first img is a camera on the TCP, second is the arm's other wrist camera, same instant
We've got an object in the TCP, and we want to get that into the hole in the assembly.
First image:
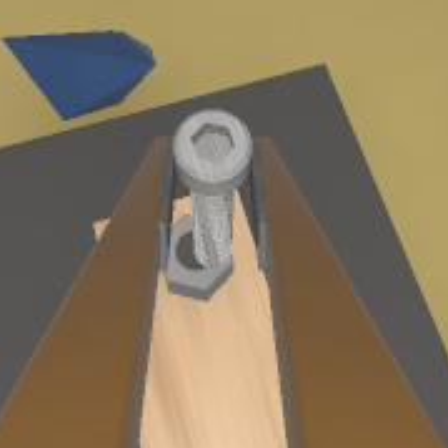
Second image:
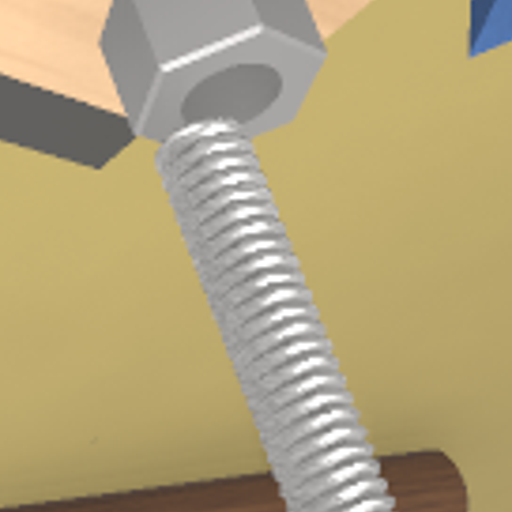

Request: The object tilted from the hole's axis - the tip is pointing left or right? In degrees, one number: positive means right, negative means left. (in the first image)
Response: 0
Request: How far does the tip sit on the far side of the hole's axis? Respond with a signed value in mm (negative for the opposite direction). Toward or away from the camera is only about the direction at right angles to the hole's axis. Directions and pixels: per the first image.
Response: -1
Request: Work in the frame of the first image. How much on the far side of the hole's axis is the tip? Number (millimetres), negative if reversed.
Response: -1
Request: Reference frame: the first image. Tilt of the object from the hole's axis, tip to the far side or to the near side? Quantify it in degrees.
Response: 0°
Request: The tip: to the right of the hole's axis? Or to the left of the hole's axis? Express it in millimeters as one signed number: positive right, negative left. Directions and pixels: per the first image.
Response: +4
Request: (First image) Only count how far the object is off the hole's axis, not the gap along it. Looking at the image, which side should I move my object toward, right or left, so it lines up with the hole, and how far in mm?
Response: Left, 4 mm
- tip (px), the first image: [212, 249]
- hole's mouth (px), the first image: [195, 250]
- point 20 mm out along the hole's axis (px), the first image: [193, 216]
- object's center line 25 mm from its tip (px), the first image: [212, 204]
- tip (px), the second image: [200, 145]
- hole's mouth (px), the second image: [231, 98]
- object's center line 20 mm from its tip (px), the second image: [285, 365]
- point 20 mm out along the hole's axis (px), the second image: [318, 316]
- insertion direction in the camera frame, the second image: [-0.35, -0.91, 0.22]
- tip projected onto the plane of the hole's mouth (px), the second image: [189, 116]
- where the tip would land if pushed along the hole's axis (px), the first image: [212, 253]
